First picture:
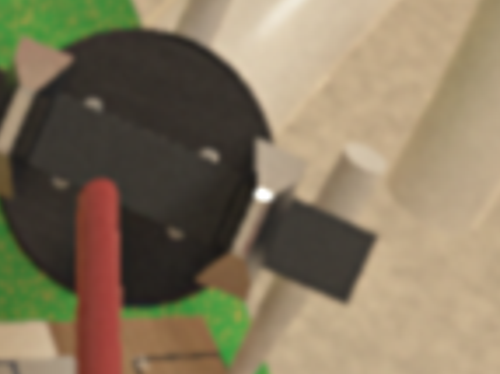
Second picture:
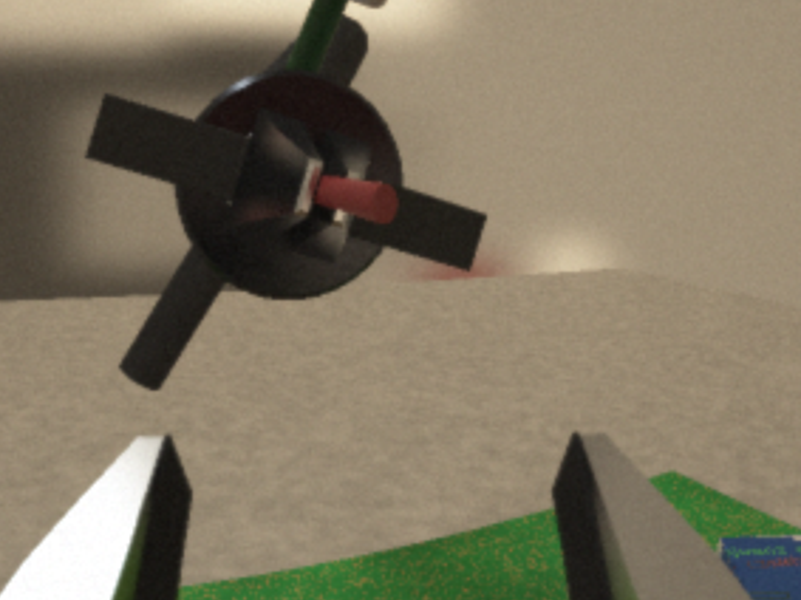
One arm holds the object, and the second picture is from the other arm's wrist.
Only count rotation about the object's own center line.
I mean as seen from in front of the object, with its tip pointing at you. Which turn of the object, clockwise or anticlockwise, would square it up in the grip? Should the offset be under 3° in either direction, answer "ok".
clockwise
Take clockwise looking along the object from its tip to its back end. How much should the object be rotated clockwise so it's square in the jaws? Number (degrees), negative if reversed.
16.3
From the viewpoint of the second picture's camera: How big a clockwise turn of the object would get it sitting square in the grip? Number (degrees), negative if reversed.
16.3
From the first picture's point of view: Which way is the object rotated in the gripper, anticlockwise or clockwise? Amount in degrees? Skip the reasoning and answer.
16.3° clockwise
